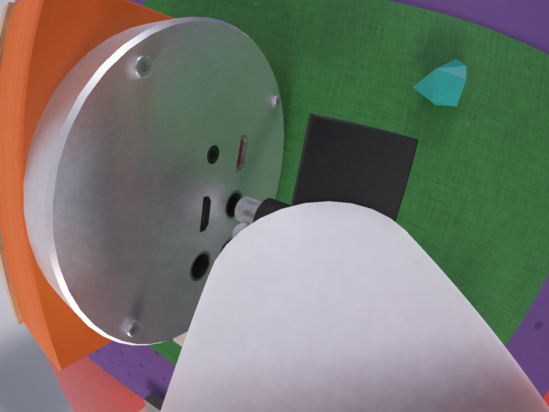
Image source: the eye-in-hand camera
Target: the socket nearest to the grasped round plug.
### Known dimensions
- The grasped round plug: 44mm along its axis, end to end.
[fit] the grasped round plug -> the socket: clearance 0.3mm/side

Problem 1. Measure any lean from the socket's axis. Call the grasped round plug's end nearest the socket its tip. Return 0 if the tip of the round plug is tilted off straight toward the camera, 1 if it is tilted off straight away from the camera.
1
